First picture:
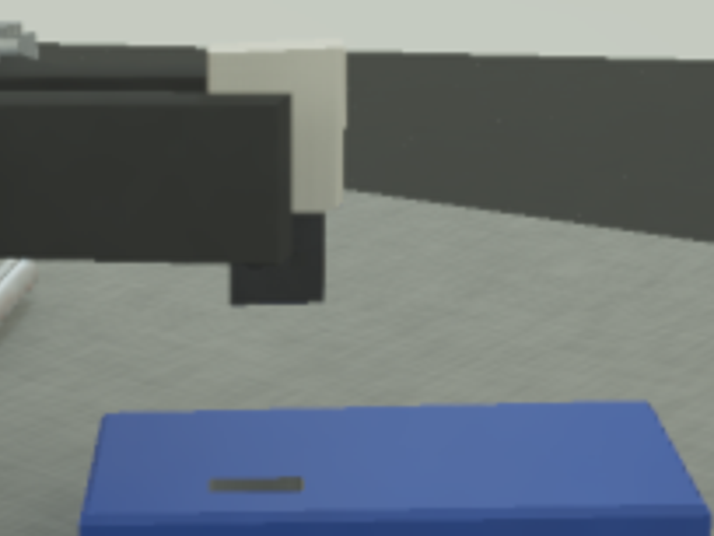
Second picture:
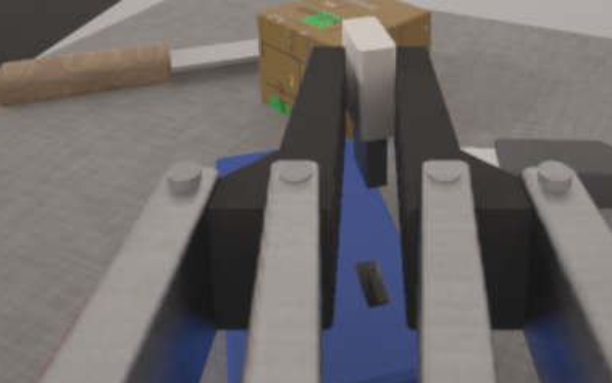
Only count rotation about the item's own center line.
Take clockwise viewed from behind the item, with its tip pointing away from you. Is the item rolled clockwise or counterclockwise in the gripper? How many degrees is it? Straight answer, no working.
Counterclockwise, 14.6 degrees
